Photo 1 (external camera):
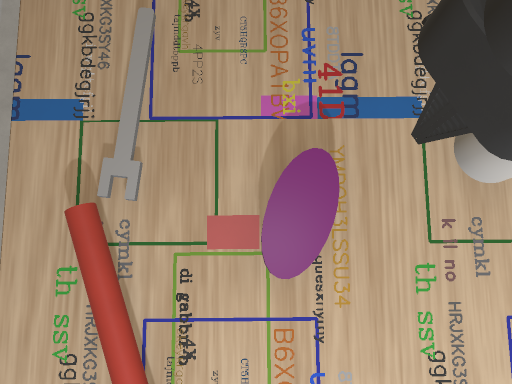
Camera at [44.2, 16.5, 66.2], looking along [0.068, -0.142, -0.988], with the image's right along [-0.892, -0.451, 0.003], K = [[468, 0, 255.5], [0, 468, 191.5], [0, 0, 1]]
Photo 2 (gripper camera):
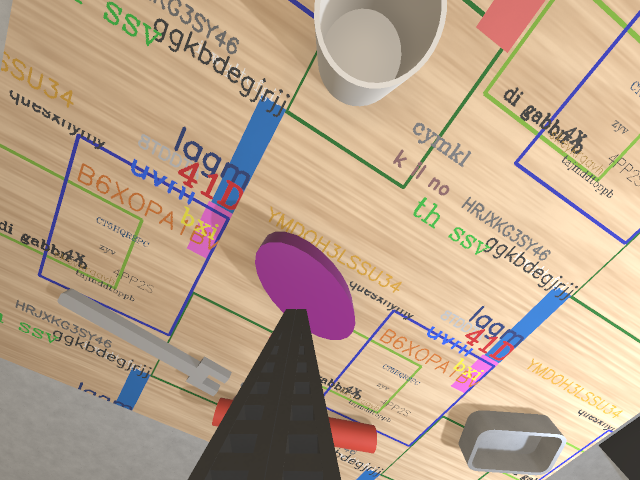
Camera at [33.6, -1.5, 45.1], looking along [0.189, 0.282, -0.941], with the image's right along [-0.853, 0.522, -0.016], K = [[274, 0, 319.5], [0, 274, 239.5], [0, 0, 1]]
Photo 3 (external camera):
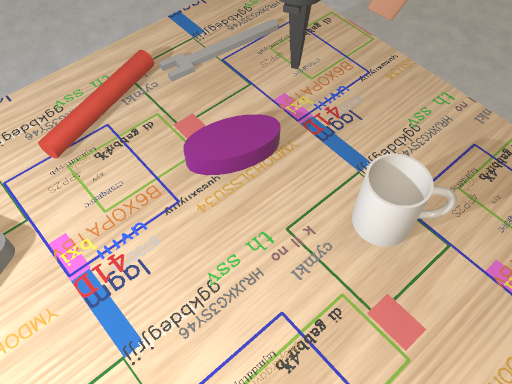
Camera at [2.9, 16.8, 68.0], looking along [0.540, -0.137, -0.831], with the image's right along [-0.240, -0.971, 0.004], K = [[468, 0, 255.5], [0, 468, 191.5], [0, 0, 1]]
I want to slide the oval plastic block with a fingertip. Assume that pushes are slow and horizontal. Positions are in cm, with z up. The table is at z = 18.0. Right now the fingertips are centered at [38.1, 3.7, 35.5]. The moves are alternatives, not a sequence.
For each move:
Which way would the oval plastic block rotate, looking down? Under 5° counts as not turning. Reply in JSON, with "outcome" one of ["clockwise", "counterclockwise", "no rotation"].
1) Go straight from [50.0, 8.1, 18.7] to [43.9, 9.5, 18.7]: {"outcome": "no rotation"}
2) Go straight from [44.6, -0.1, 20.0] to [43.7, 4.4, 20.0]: {"outcome": "no rotation"}
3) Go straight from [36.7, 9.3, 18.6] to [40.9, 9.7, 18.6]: {"outcome": "no rotation"}
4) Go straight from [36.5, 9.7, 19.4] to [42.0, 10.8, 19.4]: {"outcome": "clockwise"}
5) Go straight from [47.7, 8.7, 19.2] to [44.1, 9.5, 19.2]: {"outcome": "no rotation"}
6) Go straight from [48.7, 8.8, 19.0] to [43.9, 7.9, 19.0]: {"outcome": "clockwise"}
